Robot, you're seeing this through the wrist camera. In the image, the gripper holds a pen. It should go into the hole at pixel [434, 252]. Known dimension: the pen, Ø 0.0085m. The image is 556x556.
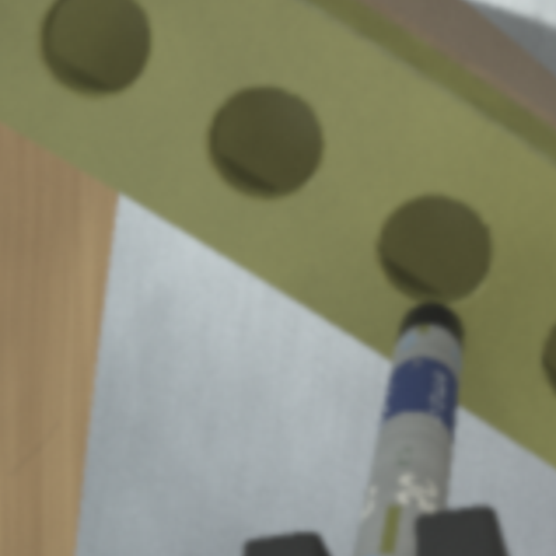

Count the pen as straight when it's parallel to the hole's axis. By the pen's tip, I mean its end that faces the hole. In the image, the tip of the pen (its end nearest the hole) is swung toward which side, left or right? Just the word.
left

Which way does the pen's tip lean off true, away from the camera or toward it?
Toward

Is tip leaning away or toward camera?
toward

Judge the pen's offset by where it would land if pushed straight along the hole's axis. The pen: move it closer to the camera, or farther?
Closer

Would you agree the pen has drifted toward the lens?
No
